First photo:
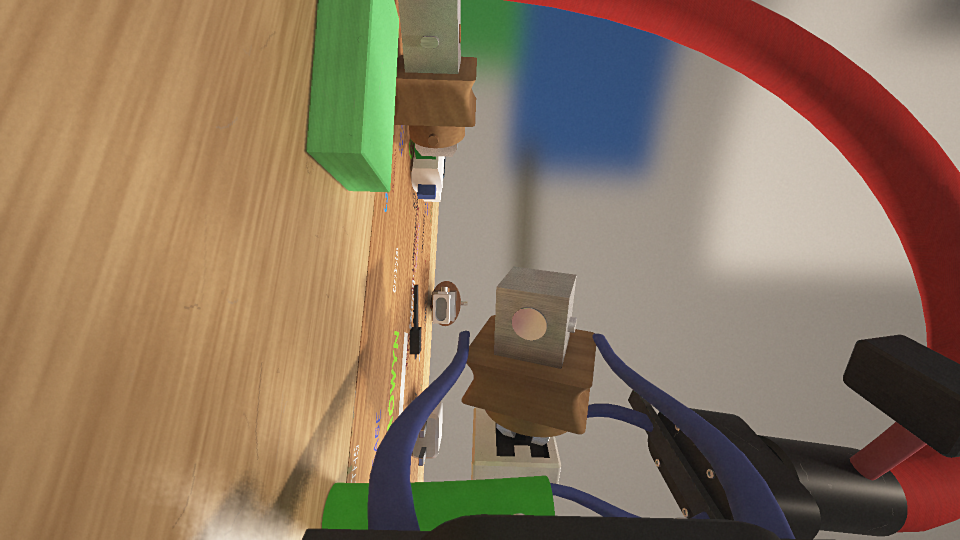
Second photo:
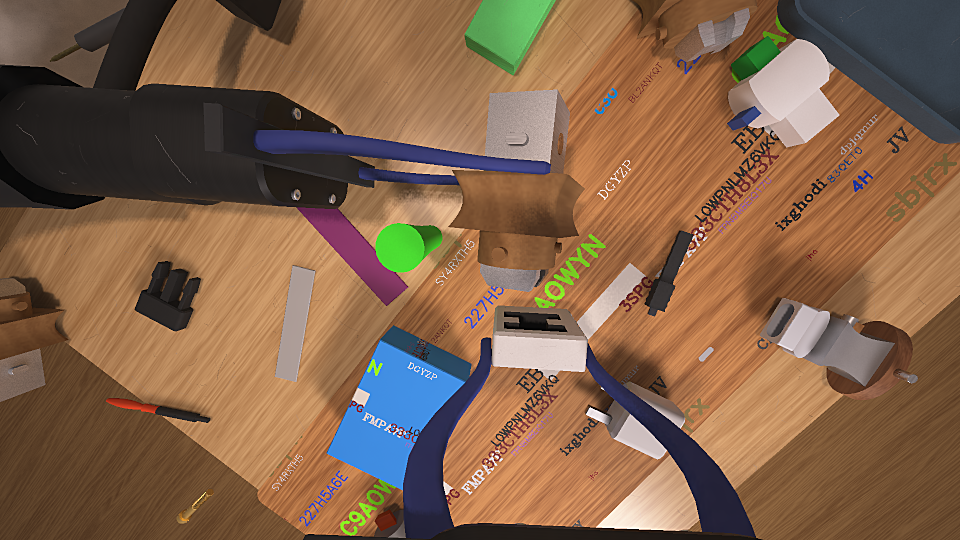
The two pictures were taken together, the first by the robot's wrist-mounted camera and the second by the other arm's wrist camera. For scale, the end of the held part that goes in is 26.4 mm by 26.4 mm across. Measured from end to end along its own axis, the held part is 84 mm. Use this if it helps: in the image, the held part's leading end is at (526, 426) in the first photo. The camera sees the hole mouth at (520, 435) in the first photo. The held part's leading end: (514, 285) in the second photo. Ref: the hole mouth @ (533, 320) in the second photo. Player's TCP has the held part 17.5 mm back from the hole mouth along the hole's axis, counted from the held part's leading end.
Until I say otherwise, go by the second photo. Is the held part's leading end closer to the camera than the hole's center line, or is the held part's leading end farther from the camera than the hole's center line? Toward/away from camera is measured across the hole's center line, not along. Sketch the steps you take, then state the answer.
The second photo: tip at (514, 285), hole at (533, 320)
The first photo: tip at (526, 426), hole at (520, 435)
Let g be the gap along the axis, d the offset away from the second photo's camera, and s the offset to the right in the second photo
s ≈ -10.2 mm
In the second photo it looks 16.2 mm out along the axis: 0.96 g + 0.29 d + 0.01 s = 16.2
In the first photo it looks 2.8 mm across the axis (right is positive): -0.99 d - 0.11 s = 2.8
Solving: g = 17.5 mm, d = -1.7 mm
Final answer: Closer
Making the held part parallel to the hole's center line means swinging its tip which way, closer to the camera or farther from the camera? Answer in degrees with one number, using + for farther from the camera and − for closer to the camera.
+1
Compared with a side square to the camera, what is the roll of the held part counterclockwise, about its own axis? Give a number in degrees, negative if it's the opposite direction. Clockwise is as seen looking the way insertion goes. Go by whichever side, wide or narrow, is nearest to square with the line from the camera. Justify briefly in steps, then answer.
Across its tip, its midline runs from (495, 282) to (534, 288)
Square to the camera, that would run from (493, 283) to (534, 287)
So it's rolled about 16° clockwise
Final answer: -16
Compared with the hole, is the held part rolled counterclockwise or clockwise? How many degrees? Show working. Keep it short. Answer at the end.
Across its tip, its midline runs from (495, 282) to (534, 288)
Matched to the hole, that would run from (493, 283) to (534, 287)
So it's rolled about 19° clockwise
Final answer: Clockwise, 19 deg
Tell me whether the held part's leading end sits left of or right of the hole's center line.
Left
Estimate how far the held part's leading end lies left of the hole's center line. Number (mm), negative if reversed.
+10.2
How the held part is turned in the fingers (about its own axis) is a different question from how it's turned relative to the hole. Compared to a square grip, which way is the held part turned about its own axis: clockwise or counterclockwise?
Clockwise
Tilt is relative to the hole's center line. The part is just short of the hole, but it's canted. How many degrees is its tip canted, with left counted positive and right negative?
+2°
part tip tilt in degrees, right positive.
-2
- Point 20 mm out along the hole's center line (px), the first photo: (523, 408)
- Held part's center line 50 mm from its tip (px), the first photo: (533, 345)
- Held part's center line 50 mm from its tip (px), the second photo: (524, 180)
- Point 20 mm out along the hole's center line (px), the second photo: (535, 281)
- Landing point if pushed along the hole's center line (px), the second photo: (512, 320)
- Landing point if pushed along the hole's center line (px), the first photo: (524, 450)
